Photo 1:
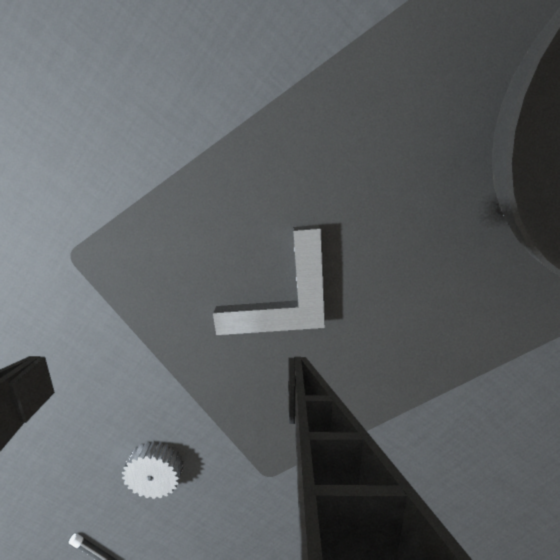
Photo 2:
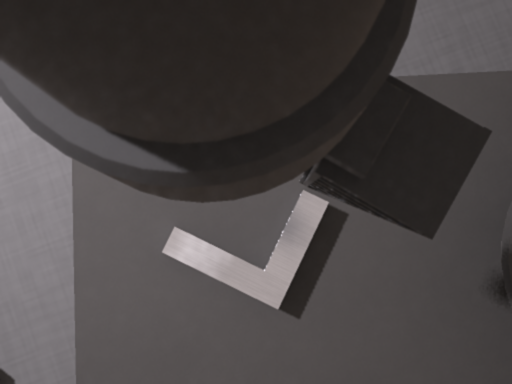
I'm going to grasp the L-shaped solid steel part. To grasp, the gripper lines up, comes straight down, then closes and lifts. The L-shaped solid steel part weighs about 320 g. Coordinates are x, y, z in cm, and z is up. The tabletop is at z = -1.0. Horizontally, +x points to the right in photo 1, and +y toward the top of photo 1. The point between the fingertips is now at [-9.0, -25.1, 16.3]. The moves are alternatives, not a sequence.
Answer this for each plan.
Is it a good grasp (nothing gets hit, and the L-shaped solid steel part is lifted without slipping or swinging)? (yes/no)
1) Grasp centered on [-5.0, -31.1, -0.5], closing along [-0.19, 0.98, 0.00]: yes
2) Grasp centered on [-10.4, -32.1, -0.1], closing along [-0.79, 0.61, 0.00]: no
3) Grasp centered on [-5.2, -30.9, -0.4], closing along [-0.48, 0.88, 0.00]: yes
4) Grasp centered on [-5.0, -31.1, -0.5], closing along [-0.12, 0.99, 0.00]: yes
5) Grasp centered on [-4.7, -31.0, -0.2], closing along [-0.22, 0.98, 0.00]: yes
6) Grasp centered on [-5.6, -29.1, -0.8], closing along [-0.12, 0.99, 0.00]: yes
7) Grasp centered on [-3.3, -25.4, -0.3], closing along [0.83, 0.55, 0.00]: yes
